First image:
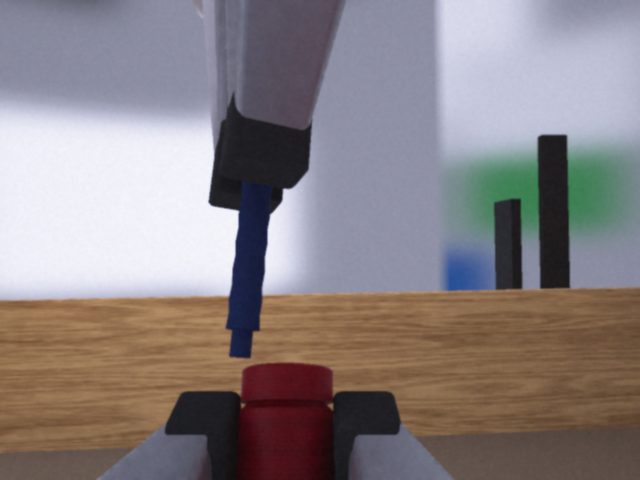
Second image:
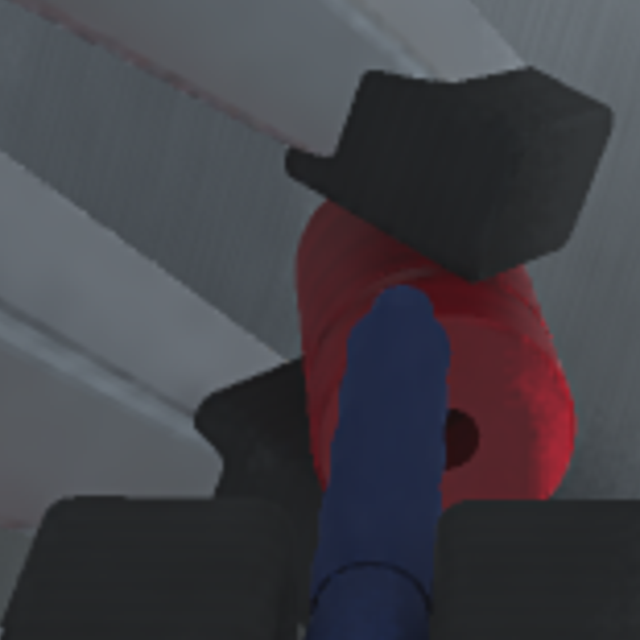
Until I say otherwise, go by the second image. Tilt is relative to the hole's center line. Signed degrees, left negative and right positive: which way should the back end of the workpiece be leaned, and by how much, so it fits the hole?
+8.4°
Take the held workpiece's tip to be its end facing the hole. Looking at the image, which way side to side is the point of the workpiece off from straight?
Right
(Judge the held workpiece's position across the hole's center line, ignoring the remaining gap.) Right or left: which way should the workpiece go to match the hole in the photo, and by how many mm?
Right, 0.9 mm
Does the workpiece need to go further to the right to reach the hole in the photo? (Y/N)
Y
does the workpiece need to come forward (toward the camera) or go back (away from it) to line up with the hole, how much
back, 9.3 mm
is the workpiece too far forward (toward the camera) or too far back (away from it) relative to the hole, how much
too far forward, 9.3 mm
